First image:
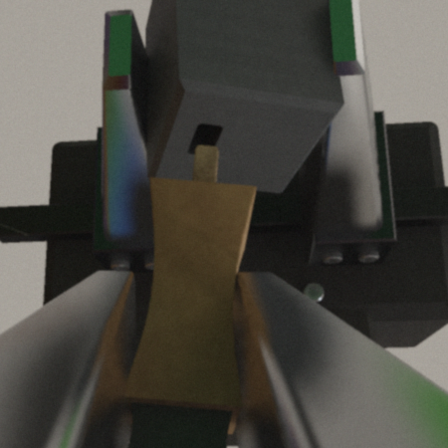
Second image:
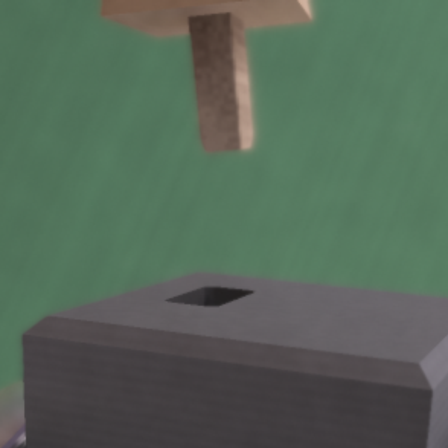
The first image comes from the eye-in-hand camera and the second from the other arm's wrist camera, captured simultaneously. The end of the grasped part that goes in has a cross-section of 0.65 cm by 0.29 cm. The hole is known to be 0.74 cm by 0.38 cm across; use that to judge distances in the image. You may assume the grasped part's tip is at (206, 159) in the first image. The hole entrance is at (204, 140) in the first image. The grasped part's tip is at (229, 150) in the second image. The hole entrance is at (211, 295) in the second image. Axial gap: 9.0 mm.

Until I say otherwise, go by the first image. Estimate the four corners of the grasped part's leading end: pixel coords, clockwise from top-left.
(197, 145), (217, 146), (215, 172), (196, 170)
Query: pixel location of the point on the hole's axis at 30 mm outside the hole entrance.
(215, 332)
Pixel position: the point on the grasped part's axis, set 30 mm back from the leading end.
(185, 385)
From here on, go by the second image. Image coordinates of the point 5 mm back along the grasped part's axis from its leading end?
(222, 75)
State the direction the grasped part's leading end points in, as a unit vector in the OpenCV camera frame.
[0.08, 0.94, 0.33]
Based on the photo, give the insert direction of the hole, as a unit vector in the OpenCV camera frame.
[-0.05, 0.94, 0.33]
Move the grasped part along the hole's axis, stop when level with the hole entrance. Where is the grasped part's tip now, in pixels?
(225, 277)
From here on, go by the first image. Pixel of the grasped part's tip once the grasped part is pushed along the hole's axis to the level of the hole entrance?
(203, 103)
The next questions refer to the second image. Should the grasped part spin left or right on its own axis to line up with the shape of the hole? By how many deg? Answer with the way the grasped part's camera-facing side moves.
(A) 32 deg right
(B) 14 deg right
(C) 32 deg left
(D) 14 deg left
D
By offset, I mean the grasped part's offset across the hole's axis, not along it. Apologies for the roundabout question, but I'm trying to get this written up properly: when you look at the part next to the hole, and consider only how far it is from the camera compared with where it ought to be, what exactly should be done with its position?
Move it closer to the camera
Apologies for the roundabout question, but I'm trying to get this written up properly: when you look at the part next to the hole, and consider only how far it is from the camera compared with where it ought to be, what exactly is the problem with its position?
It's too far from the camera
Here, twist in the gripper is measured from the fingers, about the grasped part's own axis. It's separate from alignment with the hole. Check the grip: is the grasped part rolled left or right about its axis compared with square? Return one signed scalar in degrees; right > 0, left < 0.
0
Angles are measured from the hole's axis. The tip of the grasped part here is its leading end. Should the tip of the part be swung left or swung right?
It should be swung left.
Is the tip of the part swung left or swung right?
It's swung right.
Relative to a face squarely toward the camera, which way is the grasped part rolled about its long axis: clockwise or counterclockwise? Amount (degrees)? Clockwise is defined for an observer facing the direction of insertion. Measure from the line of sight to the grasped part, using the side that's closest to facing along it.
Clockwise, 9 deg
